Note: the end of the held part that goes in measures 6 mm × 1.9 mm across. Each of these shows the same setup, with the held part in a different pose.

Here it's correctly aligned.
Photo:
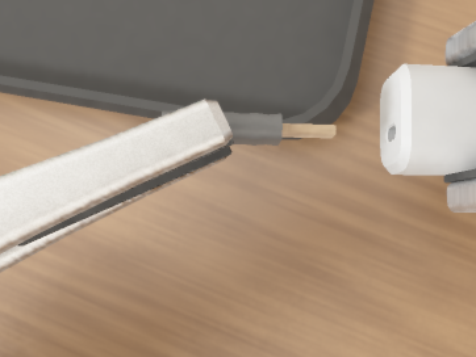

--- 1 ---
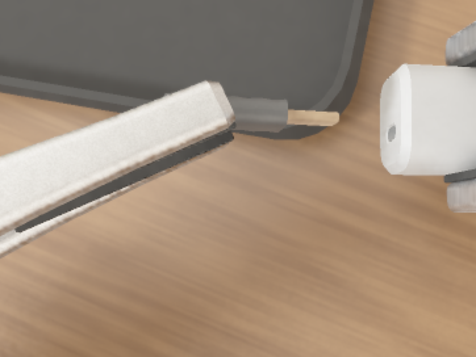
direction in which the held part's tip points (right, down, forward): [0.94, -0.02, 0.33]

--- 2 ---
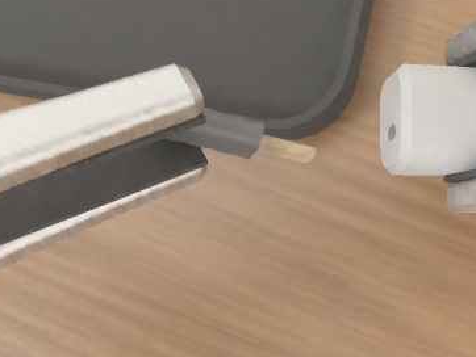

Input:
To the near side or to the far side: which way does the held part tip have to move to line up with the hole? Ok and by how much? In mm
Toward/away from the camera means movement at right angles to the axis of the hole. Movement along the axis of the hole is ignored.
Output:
far side, 6 mm
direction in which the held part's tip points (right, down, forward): [0.91, 0.19, 0.36]

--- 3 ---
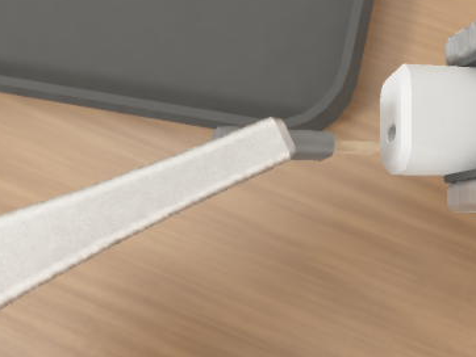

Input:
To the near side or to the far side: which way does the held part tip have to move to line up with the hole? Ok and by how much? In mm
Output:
near side, 2 mm
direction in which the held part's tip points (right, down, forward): [0.93, -0.02, 0.36]

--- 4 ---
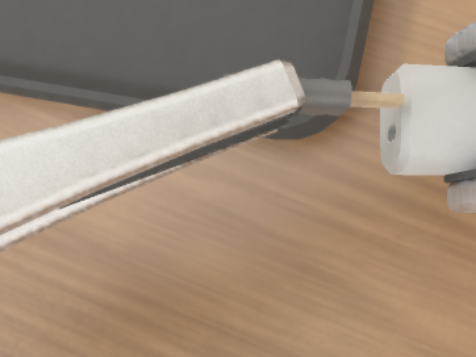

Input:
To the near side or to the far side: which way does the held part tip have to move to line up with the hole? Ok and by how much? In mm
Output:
far side, 9 mm
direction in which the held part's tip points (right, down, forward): [0.96, -0.02, 0.27]

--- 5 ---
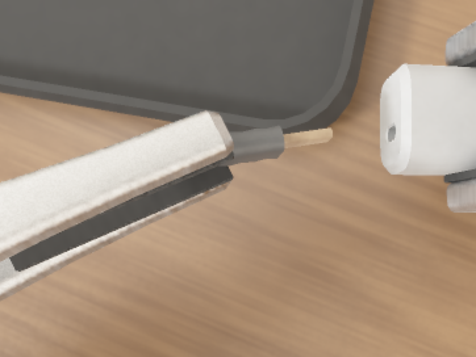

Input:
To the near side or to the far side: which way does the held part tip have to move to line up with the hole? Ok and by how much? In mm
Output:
near side, 4 mm
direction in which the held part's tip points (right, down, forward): [0.93, -0.20, 0.32]

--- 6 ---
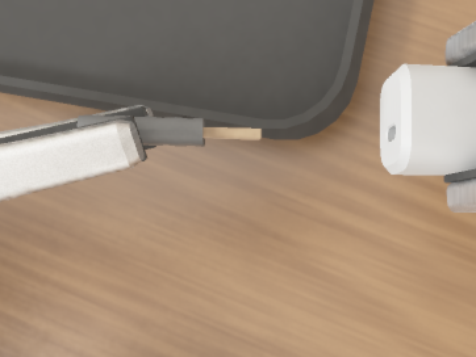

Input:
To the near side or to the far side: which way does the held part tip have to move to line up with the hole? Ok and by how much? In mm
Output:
near side, 1 mm
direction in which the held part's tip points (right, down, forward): [0.98, -0.01, 0.21]

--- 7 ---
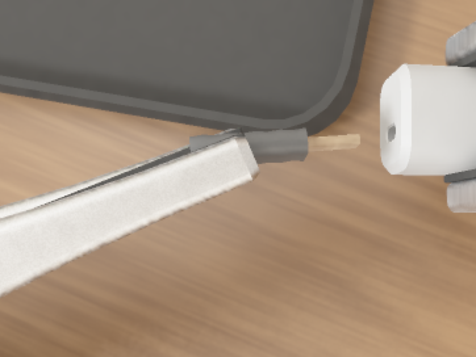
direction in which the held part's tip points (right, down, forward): [0.97, -0.11, 0.21]
